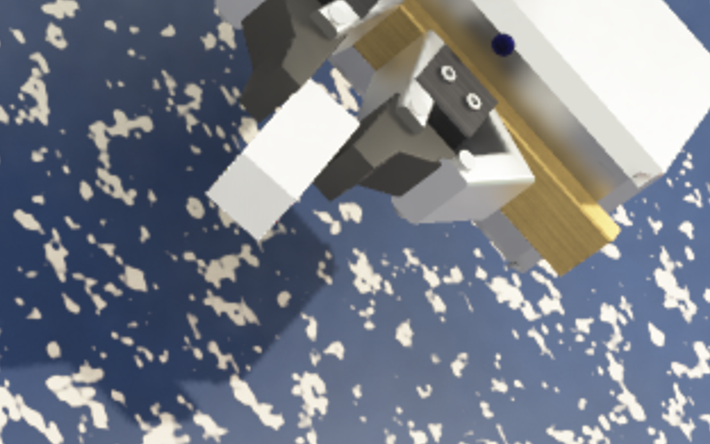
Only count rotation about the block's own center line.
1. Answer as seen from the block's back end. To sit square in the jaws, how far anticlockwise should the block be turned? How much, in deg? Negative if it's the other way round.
7.5
